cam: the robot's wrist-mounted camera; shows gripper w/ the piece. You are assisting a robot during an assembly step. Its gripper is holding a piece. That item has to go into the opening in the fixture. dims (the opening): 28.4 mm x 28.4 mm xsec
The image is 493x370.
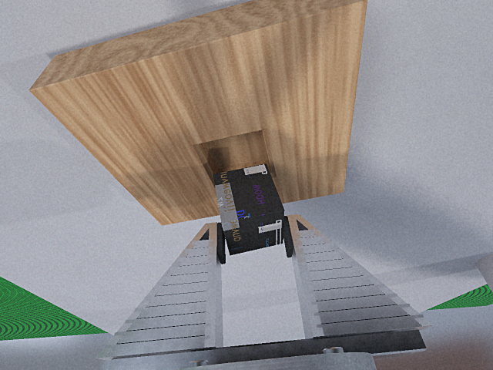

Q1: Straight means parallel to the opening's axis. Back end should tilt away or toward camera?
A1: away

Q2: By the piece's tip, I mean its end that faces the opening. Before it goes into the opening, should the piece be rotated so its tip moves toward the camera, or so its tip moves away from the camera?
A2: It should be rotated so its tip moves toward the camera.

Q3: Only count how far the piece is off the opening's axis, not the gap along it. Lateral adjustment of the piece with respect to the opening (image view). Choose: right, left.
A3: Left

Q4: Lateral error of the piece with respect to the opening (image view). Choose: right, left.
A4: Right

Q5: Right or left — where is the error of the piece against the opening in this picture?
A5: Right

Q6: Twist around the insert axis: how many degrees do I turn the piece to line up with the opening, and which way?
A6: 9°, counterclockwise

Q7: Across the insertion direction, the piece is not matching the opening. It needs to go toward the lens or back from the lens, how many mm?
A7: Toward the lens, 10.9 mm.

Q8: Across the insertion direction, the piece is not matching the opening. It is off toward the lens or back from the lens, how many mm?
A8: Back from the lens, 10.9 mm.

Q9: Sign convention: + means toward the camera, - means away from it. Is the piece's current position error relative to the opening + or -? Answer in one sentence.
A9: The error is -.

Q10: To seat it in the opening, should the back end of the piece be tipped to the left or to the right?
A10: left
